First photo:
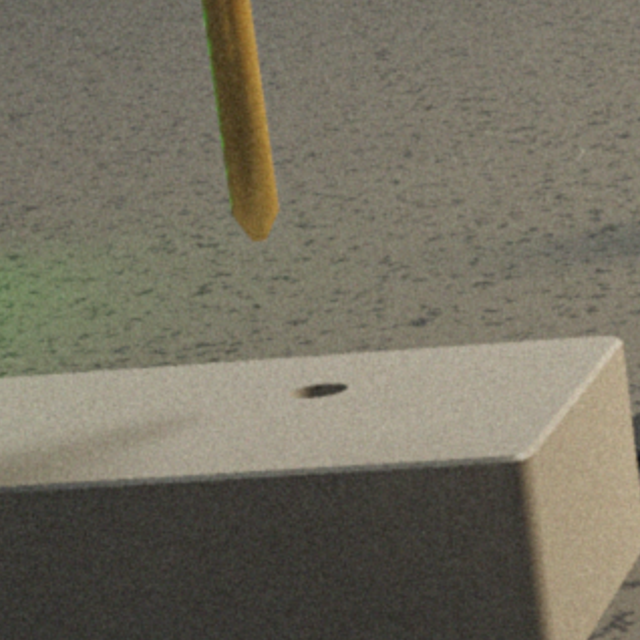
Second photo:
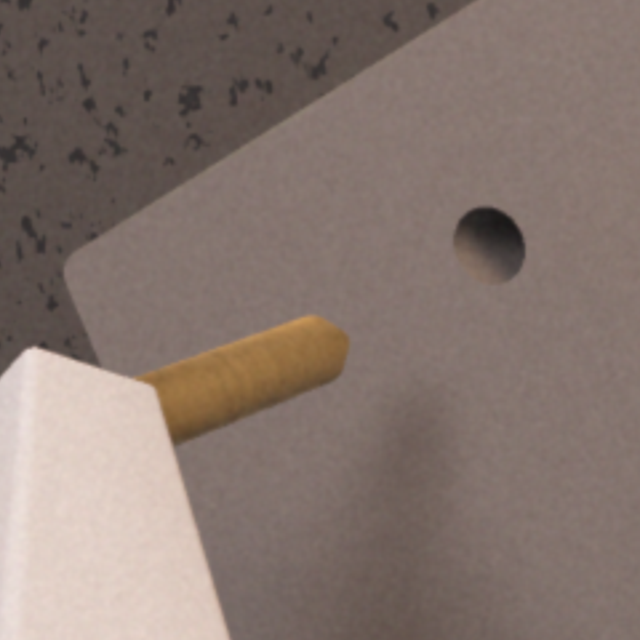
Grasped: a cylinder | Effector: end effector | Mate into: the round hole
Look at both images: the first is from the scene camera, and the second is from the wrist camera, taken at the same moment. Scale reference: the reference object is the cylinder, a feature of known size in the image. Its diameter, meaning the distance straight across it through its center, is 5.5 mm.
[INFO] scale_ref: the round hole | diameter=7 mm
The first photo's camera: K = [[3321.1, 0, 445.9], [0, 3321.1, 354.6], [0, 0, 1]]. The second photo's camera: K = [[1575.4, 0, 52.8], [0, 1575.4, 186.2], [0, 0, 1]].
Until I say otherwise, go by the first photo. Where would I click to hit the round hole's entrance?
[319, 390]
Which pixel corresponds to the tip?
[259, 240]
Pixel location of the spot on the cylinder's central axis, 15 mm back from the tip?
[241, 113]
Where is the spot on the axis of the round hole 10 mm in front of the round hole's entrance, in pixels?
[307, 308]
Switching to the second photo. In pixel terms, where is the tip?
[341, 340]
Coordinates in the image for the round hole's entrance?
[488, 245]
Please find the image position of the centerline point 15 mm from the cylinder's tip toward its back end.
[221, 386]
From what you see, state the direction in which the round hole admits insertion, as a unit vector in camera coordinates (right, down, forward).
[0.71, -0.16, 0.68]
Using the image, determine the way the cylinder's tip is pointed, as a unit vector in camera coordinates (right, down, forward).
[0.71, -0.16, 0.68]
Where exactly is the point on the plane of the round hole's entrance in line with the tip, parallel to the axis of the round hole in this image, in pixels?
[469, 291]
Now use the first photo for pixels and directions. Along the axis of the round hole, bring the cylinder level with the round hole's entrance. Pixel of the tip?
[281, 398]
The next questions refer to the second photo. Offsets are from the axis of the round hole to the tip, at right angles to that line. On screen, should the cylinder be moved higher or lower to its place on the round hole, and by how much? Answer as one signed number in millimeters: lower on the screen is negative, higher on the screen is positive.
+3.1 mm
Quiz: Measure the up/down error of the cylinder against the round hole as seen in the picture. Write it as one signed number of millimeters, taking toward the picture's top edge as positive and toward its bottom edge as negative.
-3.1 mm
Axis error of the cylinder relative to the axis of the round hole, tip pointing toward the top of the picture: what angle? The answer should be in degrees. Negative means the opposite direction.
0
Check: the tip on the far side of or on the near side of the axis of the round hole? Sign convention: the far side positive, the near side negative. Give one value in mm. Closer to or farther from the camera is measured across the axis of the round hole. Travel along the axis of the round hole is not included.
3.6
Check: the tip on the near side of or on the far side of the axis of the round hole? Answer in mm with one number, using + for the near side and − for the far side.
-3.6
